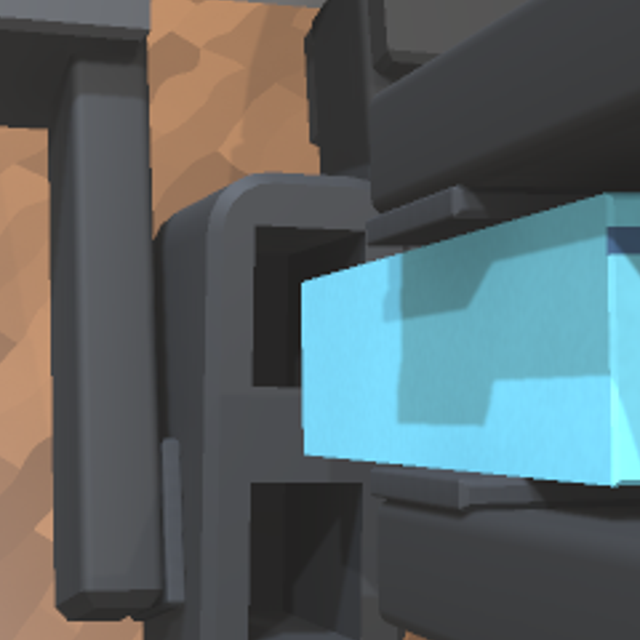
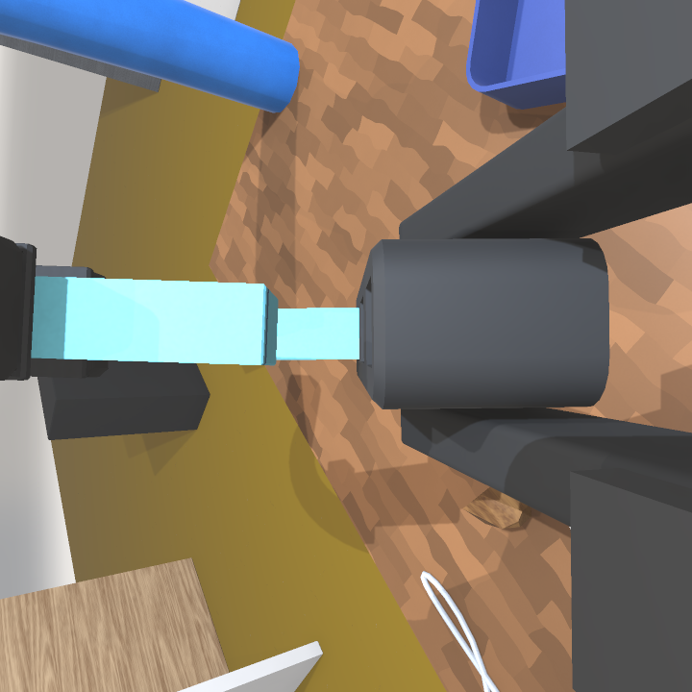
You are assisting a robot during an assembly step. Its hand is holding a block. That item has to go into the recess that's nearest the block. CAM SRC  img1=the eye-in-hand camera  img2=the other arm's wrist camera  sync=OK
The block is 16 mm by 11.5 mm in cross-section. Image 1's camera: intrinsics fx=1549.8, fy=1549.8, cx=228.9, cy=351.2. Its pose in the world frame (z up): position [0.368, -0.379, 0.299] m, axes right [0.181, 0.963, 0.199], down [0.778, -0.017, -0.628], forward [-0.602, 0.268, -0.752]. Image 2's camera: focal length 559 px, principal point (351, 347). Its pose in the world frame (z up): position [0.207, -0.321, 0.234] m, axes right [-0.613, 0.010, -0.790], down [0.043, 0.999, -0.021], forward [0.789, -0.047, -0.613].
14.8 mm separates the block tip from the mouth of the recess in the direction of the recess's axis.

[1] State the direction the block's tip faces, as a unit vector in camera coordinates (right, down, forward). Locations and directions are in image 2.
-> [1.00, 0.03, 0.02]
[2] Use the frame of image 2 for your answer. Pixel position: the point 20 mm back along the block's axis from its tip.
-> (142, 324)
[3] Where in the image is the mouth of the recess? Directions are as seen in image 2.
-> (368, 324)
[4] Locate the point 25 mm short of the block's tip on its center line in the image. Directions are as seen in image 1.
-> (459, 359)
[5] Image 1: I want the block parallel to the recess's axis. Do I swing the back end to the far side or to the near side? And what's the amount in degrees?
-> 2° to the far side
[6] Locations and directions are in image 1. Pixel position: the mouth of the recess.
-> (309, 307)
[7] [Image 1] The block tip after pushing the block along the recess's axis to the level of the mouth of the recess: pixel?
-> (310, 371)
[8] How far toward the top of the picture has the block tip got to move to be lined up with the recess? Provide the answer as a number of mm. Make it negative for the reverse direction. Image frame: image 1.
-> 7
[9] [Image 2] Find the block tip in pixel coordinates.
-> (271, 328)
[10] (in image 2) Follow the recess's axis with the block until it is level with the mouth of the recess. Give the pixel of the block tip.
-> (366, 327)
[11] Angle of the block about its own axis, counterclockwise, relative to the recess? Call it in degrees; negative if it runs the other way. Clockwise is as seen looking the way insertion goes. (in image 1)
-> 2
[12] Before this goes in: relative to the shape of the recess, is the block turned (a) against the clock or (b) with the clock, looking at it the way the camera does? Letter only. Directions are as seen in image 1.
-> a
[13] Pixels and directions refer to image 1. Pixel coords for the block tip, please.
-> (360, 368)
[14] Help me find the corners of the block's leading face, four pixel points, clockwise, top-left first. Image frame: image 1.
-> (300, 283), (416, 283), (420, 451), (302, 454)
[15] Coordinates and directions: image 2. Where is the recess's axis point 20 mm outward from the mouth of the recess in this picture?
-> (229, 325)
